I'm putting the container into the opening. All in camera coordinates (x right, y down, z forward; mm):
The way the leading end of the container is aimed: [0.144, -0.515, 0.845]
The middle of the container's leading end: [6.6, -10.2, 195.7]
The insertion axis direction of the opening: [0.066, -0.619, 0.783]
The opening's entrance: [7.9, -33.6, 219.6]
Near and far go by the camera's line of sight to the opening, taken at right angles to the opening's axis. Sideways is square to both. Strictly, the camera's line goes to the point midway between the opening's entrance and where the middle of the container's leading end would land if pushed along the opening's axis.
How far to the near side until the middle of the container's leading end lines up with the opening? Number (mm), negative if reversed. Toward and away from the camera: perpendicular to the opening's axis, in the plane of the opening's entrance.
+3.6
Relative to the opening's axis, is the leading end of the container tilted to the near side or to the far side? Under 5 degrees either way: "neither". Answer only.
far side
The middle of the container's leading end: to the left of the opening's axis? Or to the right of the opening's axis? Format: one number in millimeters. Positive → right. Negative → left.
+1.0
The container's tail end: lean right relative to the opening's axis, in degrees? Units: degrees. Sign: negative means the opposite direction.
-4.8
